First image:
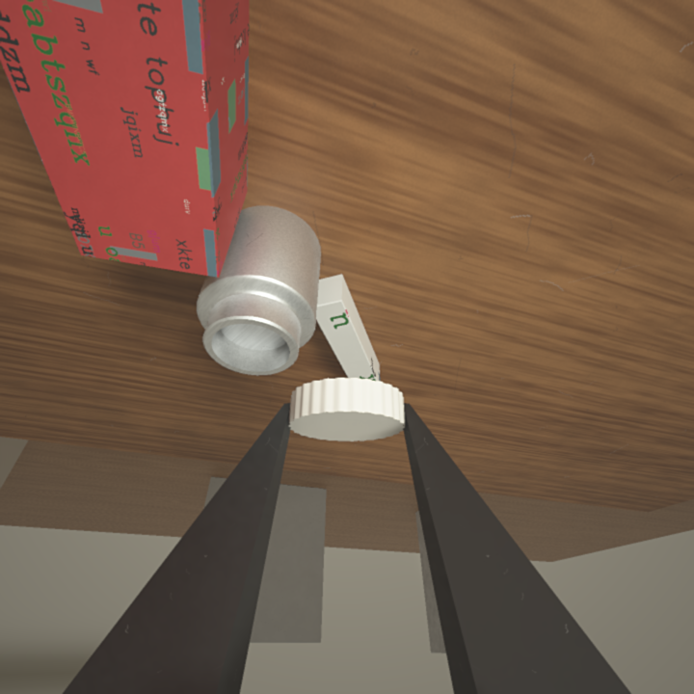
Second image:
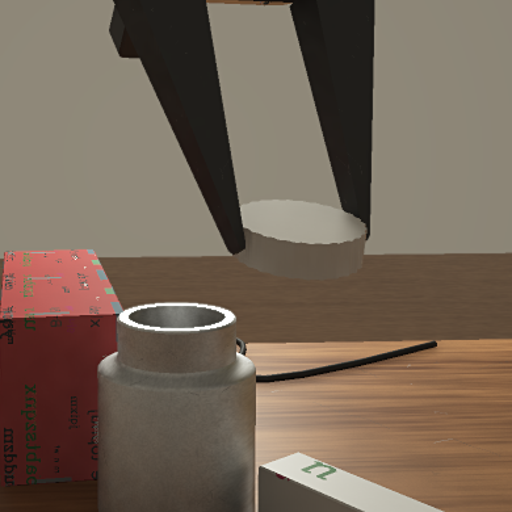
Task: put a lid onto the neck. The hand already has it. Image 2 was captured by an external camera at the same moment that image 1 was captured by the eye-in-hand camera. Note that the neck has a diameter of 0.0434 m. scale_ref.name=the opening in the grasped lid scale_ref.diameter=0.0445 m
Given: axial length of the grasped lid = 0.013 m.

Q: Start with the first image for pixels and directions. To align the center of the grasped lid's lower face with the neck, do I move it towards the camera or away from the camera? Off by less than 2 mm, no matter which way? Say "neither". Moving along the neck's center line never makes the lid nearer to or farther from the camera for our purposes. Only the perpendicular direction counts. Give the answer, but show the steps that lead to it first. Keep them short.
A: The first image: leading end at (347, 398), neck at (251, 349)
The second image: leading end at (295, 254), neck at (176, 316)
Let g be the gap along the axis, d the offset away from the first image's camera, and s the offset to the right in the first image
s ≈ 45.0 mm
In the first image it looks 13.3 mm out along the axis: 0.8 g + 0.59 d - 0.1 s = 13.3
In the second image it looks 22.8 mm out along the axis: 0.97 g - 0.23 d + 0.05 s = 22.8
Solving: g = 21.4 mm, d = 1.1 mm
=> neither
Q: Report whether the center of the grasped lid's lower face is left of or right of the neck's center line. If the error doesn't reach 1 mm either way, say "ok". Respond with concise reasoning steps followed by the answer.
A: Leading end at (347, 398), neck at (251, 349)
Gap along the axis ≈ 21.2 mm
Pushed straight on, it lands at (347, 360)
Its miss has a component of 96.3 px right
Scale that way ≈ 2.14 px/mm
Offset = 96.3 / 2.14 = 45.0 mm
=> Right
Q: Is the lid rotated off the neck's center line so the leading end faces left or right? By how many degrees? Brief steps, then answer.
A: Leading end at (347, 398)
10 mm back along its center line: (346, 420)
If it were straight, that would be at (347, 418)
The difference has a component of 0.5 px right
At about 2.31 px/mm, that's 0.5 / 2.31 = 0.2 mm
Its back end leans asin(0.2 / 10) = 1° that way, so its leading end points left
=> Left, 1°
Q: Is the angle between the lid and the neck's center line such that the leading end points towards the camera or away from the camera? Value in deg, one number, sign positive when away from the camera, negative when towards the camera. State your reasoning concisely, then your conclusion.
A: If it were straight, the lid would be seen about 59° from end-on
It's seen about 71° from end-on
Its back end leans 71 - 59 = 12° away from the camera, so its leading end points towards the camera
=> -12
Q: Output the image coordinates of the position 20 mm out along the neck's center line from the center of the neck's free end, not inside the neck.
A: (243, 386)
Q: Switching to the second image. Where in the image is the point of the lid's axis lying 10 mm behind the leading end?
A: (298, 228)
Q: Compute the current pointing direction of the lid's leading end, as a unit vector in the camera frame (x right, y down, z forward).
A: [-0.07, 0.96, 0.26]
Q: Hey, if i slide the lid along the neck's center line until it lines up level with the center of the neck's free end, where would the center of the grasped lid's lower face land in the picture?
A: (294, 310)
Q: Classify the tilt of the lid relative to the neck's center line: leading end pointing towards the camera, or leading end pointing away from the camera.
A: Away
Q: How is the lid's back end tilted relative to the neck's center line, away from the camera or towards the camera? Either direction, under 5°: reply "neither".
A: Towards
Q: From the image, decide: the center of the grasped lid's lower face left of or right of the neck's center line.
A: Right
